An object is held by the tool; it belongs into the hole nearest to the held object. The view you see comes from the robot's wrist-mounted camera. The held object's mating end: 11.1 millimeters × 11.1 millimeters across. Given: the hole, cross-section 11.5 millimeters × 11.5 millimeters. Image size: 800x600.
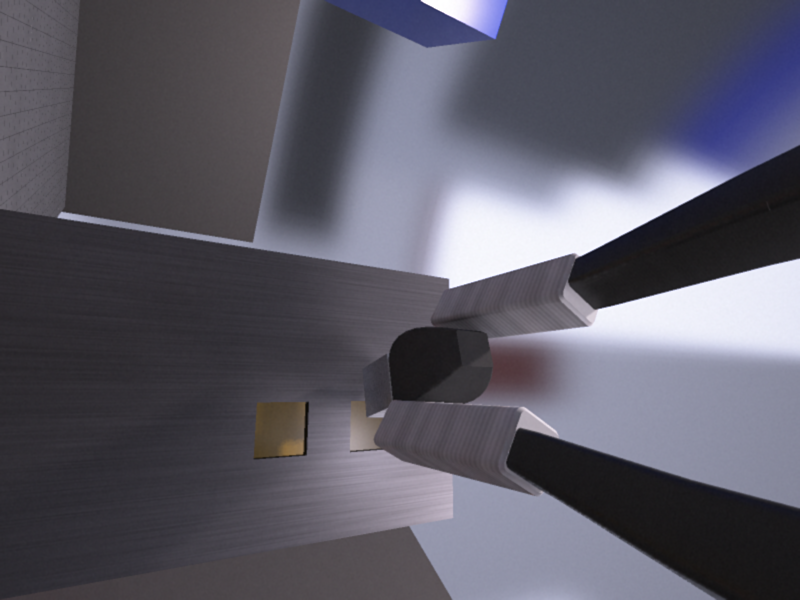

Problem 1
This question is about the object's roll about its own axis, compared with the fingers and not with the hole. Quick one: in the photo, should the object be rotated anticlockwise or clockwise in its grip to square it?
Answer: It should be rotated clockwise in its grip.

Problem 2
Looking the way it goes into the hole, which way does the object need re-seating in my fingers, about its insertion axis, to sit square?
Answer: Clockwise

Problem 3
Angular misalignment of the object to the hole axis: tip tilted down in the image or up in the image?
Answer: Down

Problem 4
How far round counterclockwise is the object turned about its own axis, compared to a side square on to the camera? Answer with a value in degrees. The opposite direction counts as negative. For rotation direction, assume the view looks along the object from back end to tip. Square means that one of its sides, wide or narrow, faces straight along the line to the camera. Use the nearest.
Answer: -23

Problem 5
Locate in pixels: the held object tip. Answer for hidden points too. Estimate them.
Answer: (384, 393)

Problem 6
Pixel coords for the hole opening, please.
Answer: (372, 425)

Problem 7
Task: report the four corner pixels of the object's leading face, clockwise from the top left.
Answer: (362, 370), (401, 372), (406, 416), (366, 416)

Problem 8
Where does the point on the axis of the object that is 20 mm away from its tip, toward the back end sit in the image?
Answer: (432, 369)

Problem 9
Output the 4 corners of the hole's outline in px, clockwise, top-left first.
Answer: (351, 401), (393, 400), (392, 449), (349, 452)

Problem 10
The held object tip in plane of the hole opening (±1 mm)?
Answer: No

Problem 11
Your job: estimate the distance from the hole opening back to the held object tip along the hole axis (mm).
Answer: 5.4

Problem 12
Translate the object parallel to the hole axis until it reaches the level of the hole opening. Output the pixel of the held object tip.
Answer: (373, 393)

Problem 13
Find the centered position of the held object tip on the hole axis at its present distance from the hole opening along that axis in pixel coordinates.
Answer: (383, 427)
